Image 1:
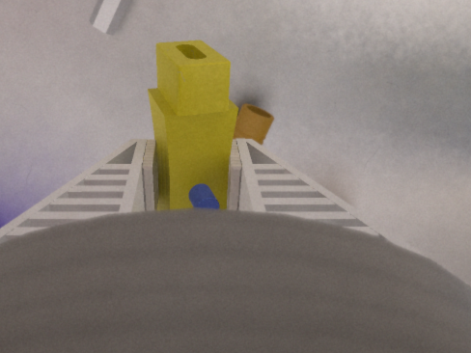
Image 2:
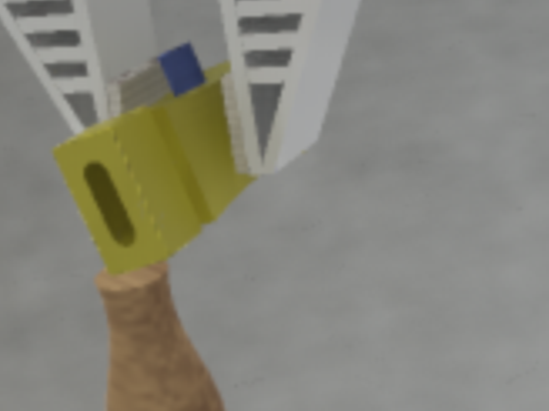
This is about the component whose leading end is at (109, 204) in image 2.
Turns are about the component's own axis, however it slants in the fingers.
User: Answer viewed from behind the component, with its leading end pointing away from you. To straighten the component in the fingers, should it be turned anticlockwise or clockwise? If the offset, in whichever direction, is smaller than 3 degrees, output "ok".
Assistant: Anticlockwise
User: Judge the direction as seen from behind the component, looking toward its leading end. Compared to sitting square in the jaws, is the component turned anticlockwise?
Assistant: No
